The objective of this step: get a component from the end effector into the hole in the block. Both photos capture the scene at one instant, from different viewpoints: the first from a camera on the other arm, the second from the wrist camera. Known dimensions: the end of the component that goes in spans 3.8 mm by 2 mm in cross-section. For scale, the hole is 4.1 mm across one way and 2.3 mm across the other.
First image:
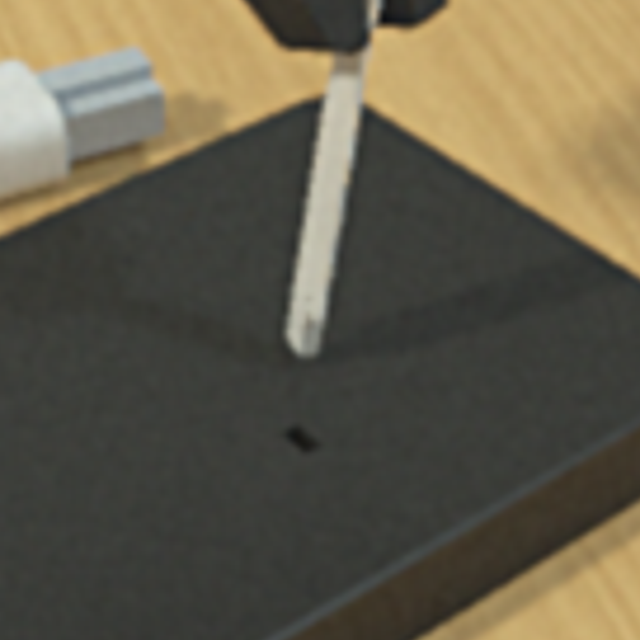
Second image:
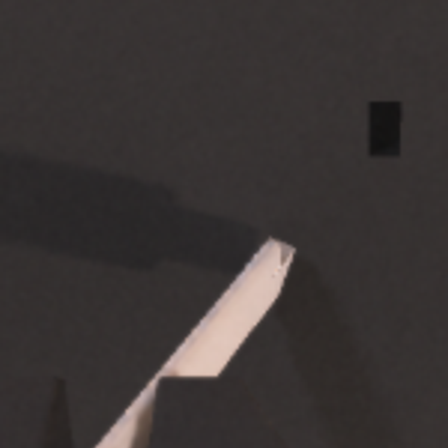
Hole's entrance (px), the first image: [301, 439]
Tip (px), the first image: [301, 345]
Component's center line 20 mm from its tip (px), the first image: [329, 182]
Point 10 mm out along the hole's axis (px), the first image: [302, 364]
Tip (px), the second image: [274, 265]
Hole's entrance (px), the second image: [385, 129]
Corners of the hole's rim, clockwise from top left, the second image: [369, 101], [401, 100], [400, 157], [369, 157]
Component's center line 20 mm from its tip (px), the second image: [209, 348]
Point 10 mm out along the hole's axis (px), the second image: [386, 160]
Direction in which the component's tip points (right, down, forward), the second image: [0.16, -0.31, 0.94]
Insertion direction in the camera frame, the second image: [0.00, -0.32, 0.95]
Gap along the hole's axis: 2.4 mm
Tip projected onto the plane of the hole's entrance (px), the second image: [276, 257]
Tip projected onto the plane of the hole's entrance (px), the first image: [301, 362]
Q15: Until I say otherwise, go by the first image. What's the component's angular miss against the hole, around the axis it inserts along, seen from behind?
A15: 20 degrees clockwise
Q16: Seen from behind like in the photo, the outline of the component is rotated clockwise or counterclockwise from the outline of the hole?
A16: clockwise
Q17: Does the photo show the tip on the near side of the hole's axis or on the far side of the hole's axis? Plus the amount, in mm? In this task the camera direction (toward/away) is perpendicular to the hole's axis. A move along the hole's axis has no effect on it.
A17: 12.5 mm to the far side
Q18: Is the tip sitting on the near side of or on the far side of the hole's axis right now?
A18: Far side
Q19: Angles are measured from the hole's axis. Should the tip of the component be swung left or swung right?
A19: It should be swung right.
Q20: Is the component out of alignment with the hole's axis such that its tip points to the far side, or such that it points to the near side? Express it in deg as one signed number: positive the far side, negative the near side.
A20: -6
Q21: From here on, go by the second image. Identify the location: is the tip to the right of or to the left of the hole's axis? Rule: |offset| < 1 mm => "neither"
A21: Left
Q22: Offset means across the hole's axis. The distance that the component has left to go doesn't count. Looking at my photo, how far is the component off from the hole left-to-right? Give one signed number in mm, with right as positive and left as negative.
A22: -8.0 mm
